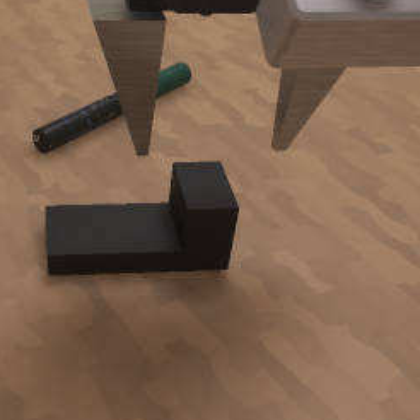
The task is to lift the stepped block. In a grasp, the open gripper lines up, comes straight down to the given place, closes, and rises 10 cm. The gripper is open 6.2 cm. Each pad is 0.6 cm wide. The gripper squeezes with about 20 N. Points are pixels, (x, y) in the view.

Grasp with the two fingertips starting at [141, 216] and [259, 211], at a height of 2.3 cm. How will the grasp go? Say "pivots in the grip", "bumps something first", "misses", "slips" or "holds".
holds
